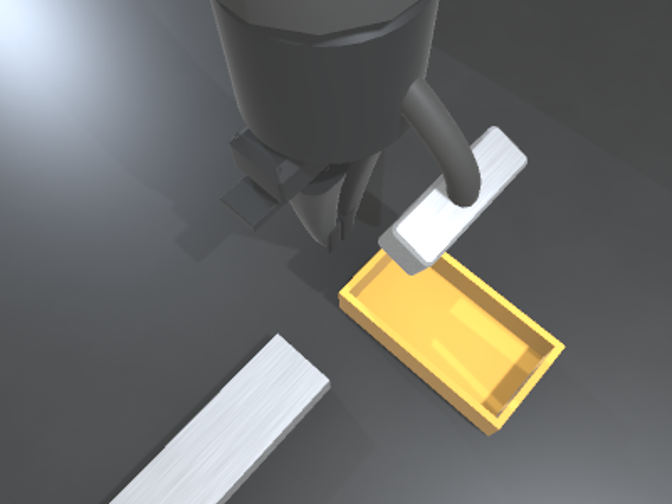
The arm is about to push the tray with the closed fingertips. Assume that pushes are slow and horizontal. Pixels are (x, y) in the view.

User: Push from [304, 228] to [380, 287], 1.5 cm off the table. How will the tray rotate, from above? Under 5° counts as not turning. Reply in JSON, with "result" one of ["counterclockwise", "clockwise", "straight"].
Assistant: {"result": "straight"}
